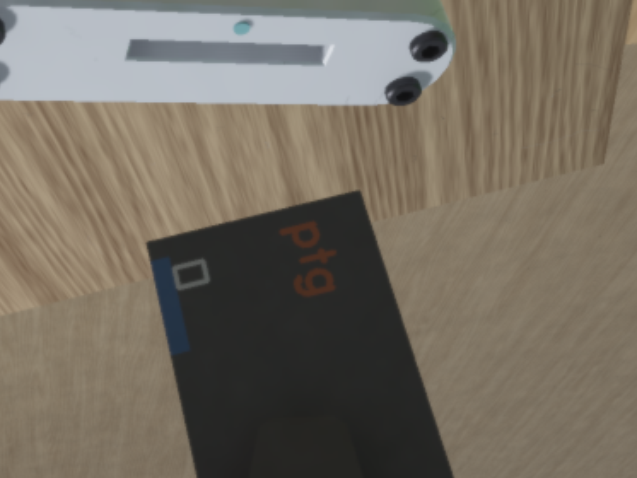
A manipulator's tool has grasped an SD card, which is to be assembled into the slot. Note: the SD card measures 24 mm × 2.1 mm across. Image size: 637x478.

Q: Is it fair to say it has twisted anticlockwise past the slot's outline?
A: Yes
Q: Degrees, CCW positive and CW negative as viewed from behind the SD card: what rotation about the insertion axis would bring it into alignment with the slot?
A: -18°
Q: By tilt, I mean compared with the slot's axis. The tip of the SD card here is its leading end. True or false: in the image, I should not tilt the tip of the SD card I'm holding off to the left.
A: True
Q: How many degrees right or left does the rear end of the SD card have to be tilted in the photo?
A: 3° left.
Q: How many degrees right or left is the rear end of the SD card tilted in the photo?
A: 3° right.
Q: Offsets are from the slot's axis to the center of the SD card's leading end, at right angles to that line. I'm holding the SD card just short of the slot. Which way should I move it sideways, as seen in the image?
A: Right.
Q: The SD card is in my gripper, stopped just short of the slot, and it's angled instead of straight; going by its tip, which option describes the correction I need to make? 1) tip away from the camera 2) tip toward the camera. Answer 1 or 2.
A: 1
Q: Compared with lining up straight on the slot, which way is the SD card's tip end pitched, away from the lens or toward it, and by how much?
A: Toward the lens, 10°
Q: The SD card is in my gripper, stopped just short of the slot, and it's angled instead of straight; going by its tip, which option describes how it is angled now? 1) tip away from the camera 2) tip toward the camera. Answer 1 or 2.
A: 2
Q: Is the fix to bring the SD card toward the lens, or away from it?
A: Toward the lens, 1.0 mm.
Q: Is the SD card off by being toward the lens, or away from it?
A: Away from the lens, 1.0 mm.
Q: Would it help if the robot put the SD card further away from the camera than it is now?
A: No
